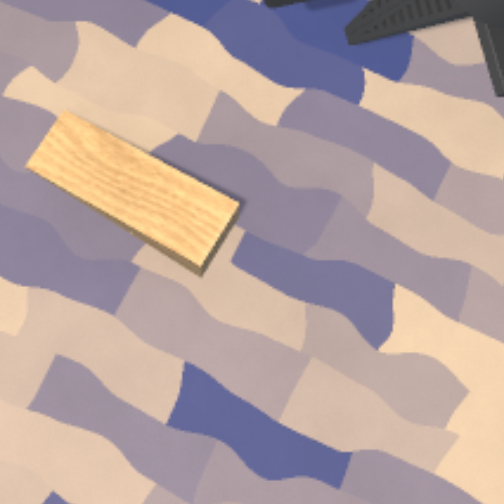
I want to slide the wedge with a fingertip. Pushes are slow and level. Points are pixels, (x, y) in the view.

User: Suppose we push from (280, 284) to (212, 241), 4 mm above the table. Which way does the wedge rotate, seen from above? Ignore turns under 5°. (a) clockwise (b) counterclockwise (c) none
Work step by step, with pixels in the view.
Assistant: In the view, it goes mostly left.
The center of mass is at (155, 203).
The push's line passes through the center of mass.
Pushing left, through the center of mass, slides it with almost no turn.
Answer: c
